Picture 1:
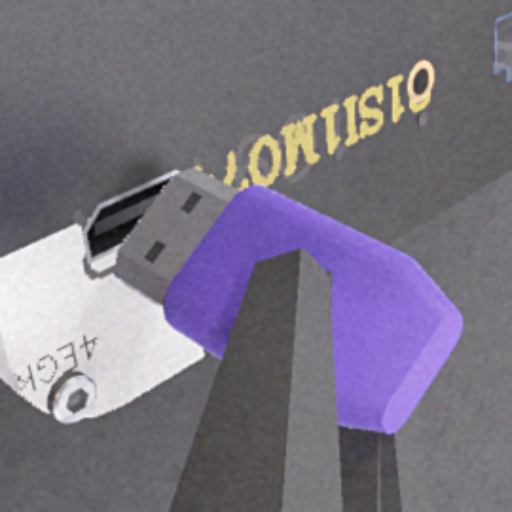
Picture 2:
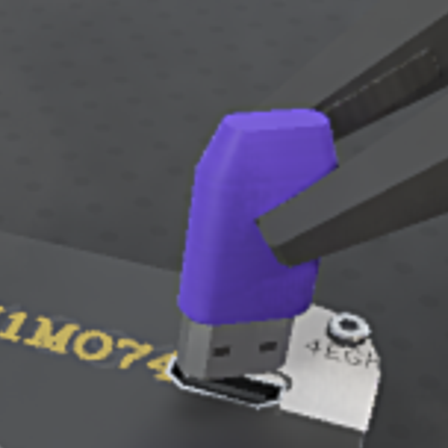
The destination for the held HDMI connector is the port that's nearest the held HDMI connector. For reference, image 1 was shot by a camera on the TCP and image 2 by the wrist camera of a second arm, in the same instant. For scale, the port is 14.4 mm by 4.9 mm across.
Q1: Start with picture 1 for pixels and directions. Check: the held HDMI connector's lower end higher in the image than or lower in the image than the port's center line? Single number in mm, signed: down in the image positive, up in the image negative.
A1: 0.5
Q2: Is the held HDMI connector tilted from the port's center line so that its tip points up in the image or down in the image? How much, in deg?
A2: Up, 4 degrees
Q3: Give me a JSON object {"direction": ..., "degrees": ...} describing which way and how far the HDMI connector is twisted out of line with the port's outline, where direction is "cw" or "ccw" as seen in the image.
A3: {"direction": "ccw", "degrees": 34}
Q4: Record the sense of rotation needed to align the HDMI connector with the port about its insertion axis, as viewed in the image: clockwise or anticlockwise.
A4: clockwise
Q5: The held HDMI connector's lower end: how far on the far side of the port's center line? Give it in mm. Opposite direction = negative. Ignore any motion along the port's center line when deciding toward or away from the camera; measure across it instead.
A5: -0.6
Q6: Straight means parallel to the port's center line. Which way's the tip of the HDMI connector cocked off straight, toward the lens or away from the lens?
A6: Toward
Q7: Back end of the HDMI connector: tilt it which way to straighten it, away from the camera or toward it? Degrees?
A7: Toward the camera, 8°
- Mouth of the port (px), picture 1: [142, 211]
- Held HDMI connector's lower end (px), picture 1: [154, 221]
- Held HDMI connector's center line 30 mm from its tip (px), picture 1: [389, 352]
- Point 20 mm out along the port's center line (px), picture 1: [274, 268]
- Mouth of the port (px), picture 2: [223, 383]
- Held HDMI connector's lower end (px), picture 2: [233, 368]
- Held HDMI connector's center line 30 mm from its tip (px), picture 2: [270, 149]
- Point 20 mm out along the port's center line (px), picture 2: [250, 260]
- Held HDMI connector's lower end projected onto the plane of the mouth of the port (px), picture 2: [229, 385]
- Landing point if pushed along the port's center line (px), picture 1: [136, 214]
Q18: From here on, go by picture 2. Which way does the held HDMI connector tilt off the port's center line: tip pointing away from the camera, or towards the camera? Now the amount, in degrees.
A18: Towards, 9 degrees
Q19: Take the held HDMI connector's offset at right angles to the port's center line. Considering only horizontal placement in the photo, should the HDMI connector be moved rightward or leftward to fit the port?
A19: It should be moved leftward.
